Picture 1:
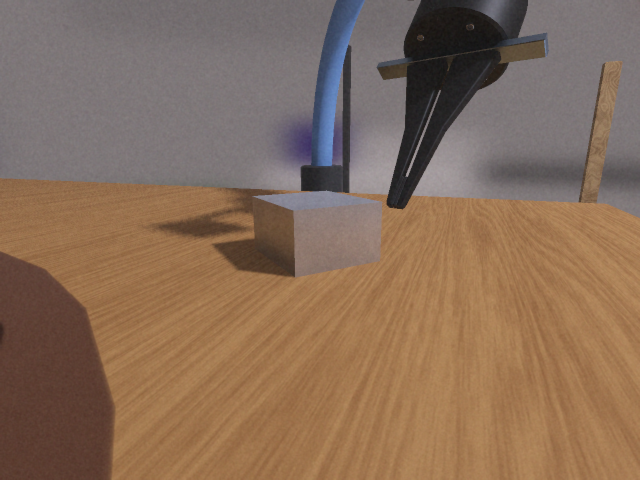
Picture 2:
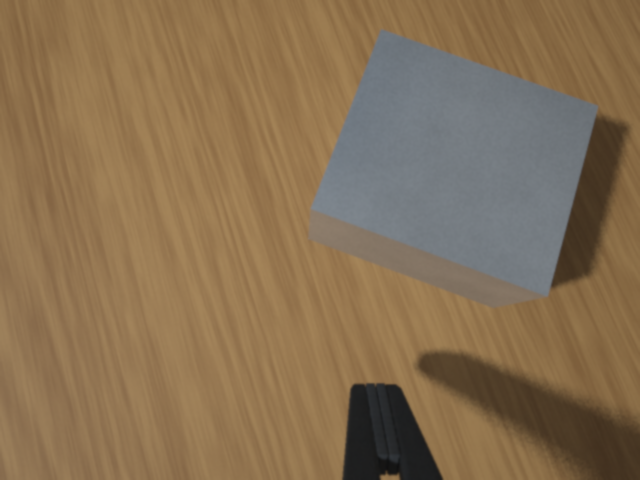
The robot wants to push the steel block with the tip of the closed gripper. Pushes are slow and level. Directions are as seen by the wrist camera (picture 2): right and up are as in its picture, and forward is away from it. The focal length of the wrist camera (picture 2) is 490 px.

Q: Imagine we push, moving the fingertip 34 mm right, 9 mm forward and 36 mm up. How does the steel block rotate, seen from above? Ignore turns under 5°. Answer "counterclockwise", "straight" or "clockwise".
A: counterclockwise
